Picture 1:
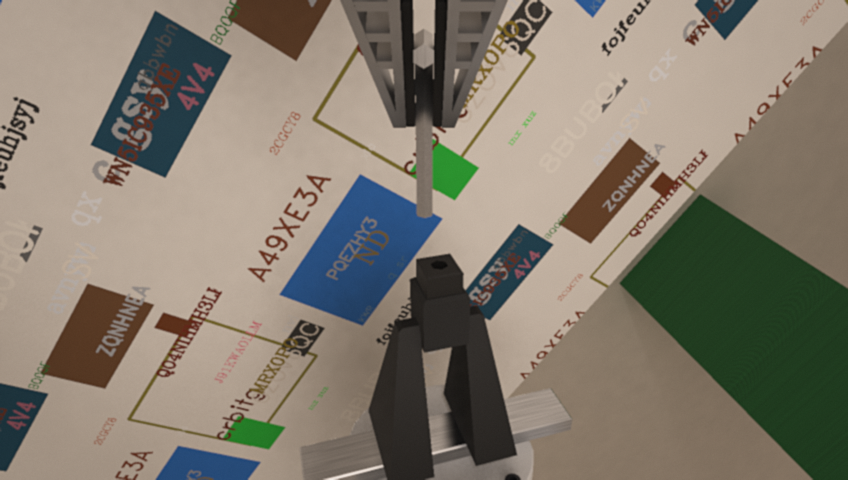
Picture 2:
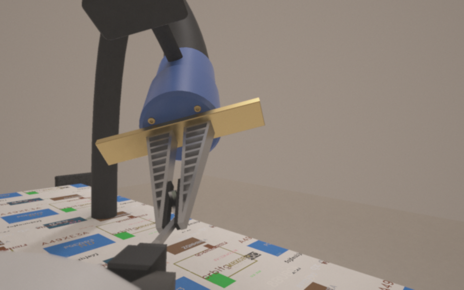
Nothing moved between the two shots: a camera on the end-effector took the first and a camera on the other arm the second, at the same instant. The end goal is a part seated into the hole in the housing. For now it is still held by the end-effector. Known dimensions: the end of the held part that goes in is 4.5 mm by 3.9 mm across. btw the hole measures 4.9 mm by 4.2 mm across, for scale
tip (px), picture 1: [424, 214]
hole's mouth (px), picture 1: [439, 265]
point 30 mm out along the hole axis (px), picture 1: [439, 158]
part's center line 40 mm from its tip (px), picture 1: [423, 50]
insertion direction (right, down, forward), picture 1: [0.01, 0.88, 0.48]
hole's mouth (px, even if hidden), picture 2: [153, 257]
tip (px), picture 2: [156, 244]
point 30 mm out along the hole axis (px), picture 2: [173, 232]
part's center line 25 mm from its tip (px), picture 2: [171, 226]
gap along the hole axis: 15 mm
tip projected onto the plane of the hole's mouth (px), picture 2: [143, 259]
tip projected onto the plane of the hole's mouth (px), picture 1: [425, 265]
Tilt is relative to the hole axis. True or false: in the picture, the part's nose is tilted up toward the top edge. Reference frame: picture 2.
False
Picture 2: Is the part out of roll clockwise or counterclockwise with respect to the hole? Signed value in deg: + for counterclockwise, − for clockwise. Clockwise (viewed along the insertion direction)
-16
